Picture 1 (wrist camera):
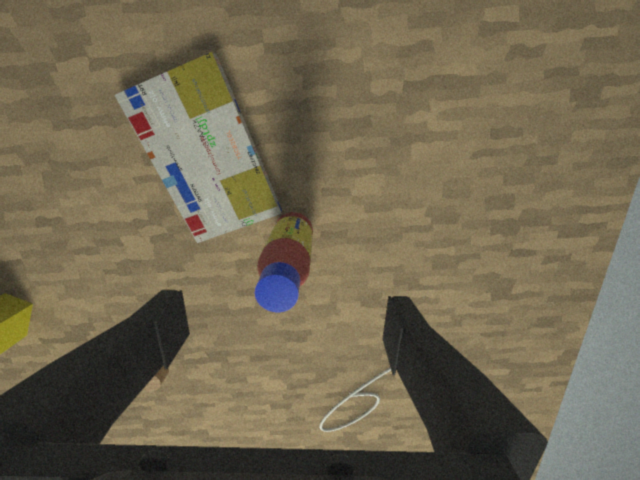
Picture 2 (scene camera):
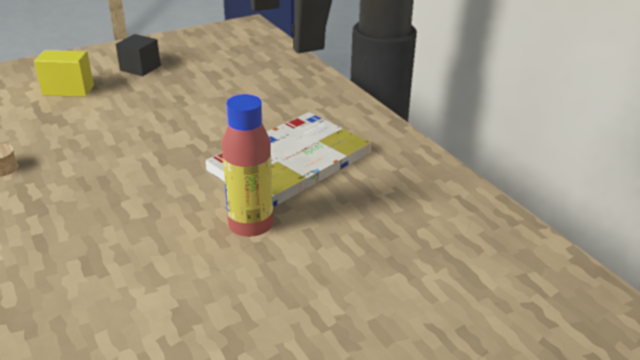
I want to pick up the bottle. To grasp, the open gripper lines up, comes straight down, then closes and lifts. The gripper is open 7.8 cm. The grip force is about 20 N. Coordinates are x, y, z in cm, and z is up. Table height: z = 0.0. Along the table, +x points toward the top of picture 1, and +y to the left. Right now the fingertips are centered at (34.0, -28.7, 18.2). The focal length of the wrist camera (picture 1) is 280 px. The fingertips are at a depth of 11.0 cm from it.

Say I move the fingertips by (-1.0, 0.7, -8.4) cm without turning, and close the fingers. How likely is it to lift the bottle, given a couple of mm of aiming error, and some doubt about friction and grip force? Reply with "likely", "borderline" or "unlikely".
unlikely
